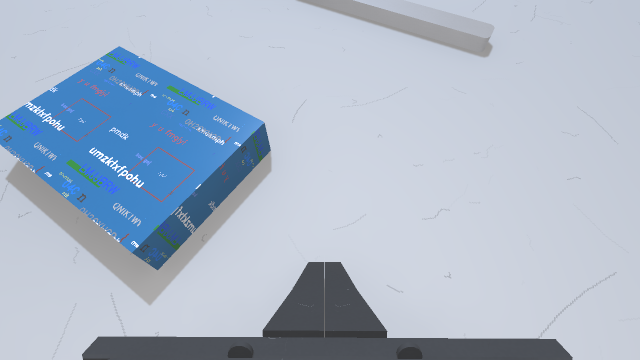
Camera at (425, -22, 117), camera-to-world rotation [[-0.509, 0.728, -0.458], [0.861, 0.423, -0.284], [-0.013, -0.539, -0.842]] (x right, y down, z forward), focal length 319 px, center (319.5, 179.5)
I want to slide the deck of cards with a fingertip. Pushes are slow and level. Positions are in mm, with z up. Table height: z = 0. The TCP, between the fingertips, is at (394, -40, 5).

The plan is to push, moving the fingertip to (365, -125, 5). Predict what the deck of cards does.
It slides, and turns counterclockwise by about 25° (seen from above).
